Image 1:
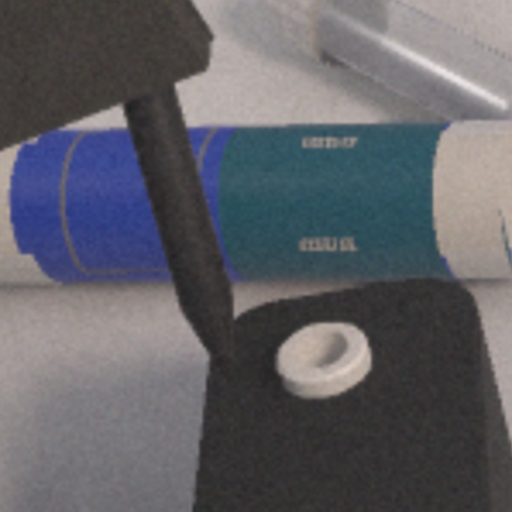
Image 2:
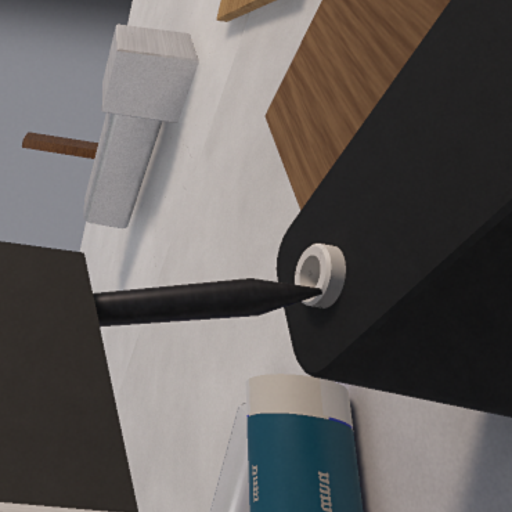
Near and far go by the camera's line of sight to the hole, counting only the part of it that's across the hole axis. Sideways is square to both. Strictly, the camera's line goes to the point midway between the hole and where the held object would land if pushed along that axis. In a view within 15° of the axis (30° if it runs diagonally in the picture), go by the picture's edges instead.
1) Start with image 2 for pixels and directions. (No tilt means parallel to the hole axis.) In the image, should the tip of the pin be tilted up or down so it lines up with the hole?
down

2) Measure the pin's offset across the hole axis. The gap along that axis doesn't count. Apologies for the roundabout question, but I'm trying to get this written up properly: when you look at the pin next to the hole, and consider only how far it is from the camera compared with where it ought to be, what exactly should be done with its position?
Move it farther from the camera

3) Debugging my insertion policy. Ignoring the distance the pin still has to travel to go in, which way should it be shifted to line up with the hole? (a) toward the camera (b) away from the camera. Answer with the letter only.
b

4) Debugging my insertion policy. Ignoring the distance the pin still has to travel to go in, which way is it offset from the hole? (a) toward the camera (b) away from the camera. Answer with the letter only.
a

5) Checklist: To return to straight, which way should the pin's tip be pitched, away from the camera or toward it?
The tip should be pitched 17.1° away from the camera.

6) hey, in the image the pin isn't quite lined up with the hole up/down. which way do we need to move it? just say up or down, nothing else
up
